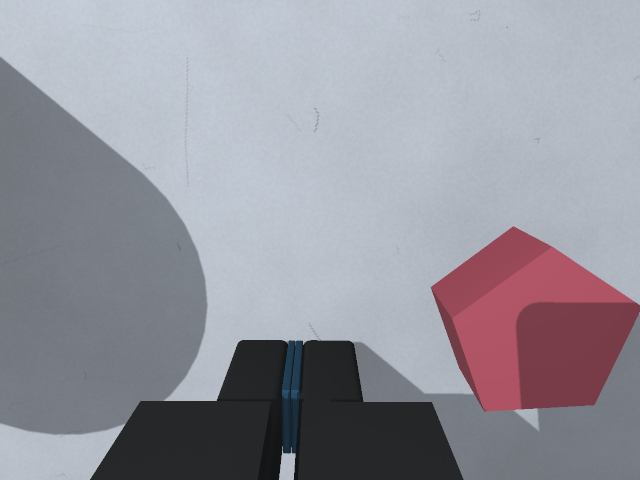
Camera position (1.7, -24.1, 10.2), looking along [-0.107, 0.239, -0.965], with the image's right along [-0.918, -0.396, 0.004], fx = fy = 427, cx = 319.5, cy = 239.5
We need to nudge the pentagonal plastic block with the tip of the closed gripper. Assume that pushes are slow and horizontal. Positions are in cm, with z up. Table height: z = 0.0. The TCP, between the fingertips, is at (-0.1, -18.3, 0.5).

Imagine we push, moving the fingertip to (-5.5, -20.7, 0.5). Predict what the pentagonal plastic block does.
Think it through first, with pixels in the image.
The push goes from (296, 366) to (525, 363).
In the image, it goes mostly right.
The center of mass is at (525, 321). Projected to the push's height, it's at (517, 314).
The push's line passes below the center of mass.
Pushing right, below the center of mass, turns it counterclockwise.
Answer: It slides, and turns counterclockwise by about 55° (seen from above).
